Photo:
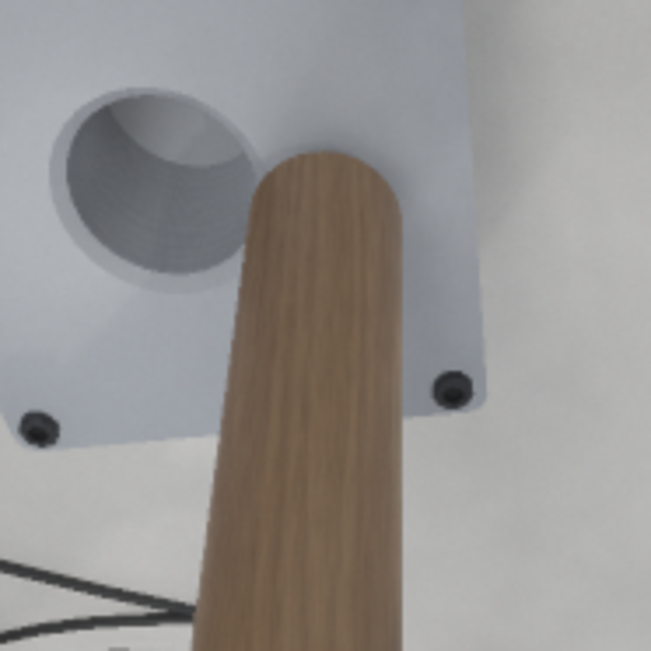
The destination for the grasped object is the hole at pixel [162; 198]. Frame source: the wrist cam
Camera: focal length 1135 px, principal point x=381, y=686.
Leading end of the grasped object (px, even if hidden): x=326, y=219
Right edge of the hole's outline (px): x=257, y=219
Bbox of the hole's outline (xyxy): [63, 102, 257, 282]
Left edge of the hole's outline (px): x=63, y=177
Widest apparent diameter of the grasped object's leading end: 136 px
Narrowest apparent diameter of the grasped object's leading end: 122 px
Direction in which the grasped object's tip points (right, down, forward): [0.01, -0.82, 0.58]
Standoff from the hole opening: 3.9 mm
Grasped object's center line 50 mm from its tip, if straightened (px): x=308, y=478
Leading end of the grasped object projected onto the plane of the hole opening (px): x=327, y=203
